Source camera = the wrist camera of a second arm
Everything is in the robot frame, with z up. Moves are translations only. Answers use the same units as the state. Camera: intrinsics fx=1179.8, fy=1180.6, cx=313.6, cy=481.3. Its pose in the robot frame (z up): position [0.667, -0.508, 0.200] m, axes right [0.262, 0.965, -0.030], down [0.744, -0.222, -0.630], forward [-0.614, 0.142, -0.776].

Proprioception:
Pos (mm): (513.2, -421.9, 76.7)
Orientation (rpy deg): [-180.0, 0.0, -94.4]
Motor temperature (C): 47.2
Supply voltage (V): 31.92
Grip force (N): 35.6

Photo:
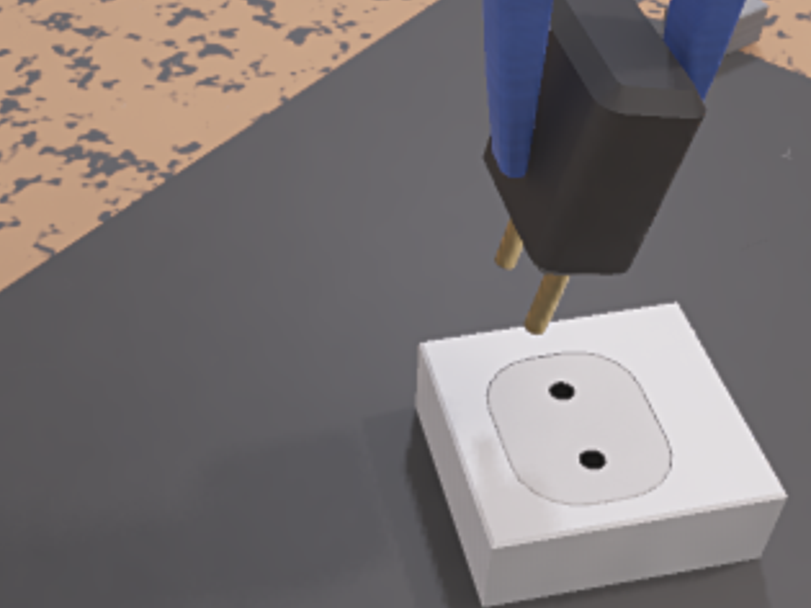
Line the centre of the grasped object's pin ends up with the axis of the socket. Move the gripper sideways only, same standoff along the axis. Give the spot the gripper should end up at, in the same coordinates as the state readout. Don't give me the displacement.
(526.9, -411.9, 76.7)
